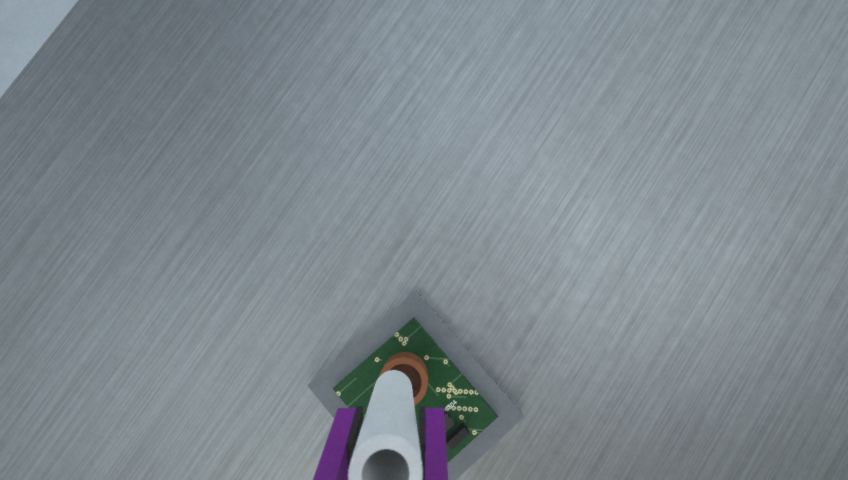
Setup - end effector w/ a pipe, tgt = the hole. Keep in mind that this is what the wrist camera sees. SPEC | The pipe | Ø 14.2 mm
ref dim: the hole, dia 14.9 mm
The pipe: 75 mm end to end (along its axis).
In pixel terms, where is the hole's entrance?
[403, 382]

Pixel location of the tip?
[393, 389]

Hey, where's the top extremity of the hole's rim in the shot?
[403, 363]

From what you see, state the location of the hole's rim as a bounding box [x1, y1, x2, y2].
[384, 363, 421, 401]

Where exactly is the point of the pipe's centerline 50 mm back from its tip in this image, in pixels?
[389, 432]

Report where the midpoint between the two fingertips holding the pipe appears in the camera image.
[391, 426]

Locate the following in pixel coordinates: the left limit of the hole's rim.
[384, 382]

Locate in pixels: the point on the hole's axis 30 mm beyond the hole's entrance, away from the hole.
[397, 406]

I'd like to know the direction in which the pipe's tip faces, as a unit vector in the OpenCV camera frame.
[-0.07, 0.15, 0.99]

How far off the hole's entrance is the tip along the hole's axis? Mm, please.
Can't tell exactly from nearly end-on: about 7 to 25 mm. A side view would help.

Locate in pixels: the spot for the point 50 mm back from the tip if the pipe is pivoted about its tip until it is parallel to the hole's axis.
[376, 443]

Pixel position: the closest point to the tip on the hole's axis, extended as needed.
[401, 389]

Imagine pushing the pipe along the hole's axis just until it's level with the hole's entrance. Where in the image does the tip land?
[395, 382]

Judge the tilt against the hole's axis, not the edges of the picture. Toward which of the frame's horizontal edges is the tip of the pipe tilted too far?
Toward the bottom edge

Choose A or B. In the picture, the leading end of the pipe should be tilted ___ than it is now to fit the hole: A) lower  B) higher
B

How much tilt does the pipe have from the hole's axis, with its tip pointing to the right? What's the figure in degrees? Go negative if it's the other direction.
-4

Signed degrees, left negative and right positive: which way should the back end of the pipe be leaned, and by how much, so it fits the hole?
-4°

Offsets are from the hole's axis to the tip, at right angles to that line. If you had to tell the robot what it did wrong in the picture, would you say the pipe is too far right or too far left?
I'd say it's too far left.

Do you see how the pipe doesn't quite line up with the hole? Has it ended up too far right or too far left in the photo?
It's ended up too far left.
